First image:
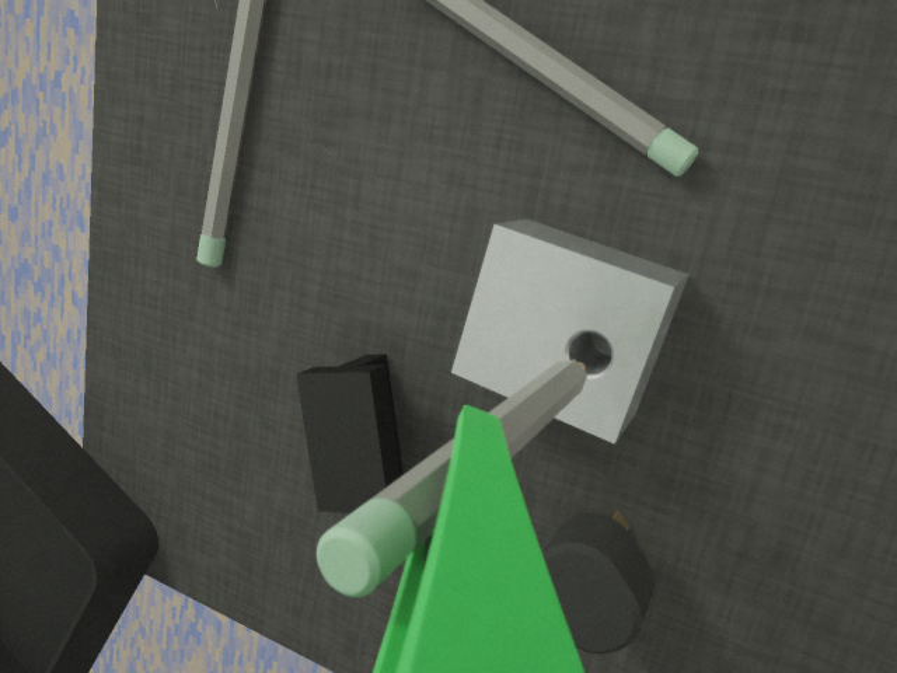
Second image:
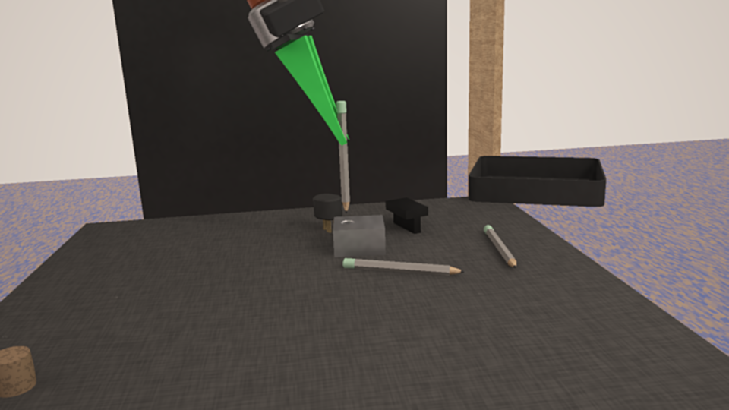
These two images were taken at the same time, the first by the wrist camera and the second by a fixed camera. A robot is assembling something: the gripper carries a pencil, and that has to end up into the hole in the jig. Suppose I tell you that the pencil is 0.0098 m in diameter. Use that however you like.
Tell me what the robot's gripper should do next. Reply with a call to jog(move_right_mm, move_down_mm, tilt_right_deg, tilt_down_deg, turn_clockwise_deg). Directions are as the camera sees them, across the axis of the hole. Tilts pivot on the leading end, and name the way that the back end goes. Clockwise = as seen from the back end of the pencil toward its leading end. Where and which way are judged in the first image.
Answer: jog(-1.0, -0.7, 0, 0, 0)
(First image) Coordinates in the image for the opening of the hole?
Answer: (589, 354)
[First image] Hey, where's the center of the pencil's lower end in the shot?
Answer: (583, 365)
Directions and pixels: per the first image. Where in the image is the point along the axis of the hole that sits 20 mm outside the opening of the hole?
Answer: (569, 370)
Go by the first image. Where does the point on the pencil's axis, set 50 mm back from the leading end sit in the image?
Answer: (523, 415)
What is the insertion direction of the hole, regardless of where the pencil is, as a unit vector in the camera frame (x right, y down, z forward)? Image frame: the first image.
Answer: [0.42, -0.19, 0.89]
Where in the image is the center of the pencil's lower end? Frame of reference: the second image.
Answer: (346, 213)
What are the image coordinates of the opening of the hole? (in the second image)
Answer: (347, 222)
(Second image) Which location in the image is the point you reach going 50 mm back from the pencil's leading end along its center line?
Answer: (344, 168)
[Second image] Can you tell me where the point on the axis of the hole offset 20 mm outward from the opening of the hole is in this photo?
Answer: (347, 204)
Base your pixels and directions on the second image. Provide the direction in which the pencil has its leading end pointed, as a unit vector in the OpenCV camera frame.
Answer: [0.04, 0.96, 0.28]
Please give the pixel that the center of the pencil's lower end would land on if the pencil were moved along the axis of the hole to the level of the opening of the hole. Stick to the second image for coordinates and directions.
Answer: (346, 222)
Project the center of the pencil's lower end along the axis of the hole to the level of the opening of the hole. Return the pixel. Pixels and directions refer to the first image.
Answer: (592, 357)
